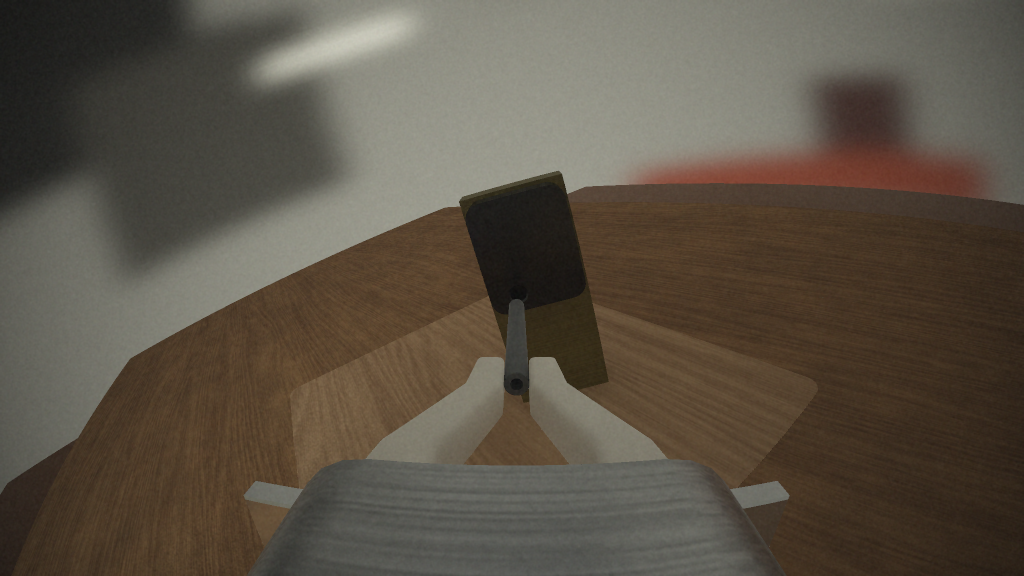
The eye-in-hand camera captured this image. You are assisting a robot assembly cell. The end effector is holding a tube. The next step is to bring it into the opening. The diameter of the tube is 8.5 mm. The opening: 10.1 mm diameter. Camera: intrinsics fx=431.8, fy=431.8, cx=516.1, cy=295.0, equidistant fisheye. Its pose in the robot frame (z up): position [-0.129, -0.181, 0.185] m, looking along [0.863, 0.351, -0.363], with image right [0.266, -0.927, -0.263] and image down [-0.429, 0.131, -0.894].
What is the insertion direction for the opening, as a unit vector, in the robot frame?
[0.96, 0.29, 0.00]

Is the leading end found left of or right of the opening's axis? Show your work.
Leading end at [516, 306], opening at [518, 294]
Gap along the axis ≈ 23.3 mm
Pushed straight in, it lands at [516, 291]
Its miss has a component of 2.4 px left
Scale that way ≈ 1.64 px/mm
Offset = 2.4 / 1.64 = 1.5 mm
=> left

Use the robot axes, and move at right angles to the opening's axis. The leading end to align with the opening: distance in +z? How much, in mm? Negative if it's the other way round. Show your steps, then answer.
Move right ≈ 1.4 mm, along [0.28, -0.93, -0.22]
Move away from the camera ≈ 2.1 mm, along [-0.06, 0.21, -0.98]
z: 1.4 × -0.22 + 2.1 × -0.98 = -2.4 mm
=> -2.4

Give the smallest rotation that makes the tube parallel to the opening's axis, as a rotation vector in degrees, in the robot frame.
[3, -9, -2]

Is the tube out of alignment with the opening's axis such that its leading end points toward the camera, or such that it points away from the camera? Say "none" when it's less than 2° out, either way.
away

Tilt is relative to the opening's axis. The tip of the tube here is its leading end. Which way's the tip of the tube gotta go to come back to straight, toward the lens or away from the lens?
Toward

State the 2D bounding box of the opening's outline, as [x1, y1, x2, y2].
[510, 286, 526, 301]

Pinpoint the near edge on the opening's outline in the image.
[518, 286]

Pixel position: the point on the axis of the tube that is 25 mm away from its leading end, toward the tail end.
[516, 318]

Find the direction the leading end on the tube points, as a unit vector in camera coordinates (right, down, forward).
[0.00, -0.22, 0.98]

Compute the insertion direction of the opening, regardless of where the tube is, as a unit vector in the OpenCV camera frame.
[-0.02, -0.37, 0.93]

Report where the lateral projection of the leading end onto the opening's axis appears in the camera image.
[519, 309]
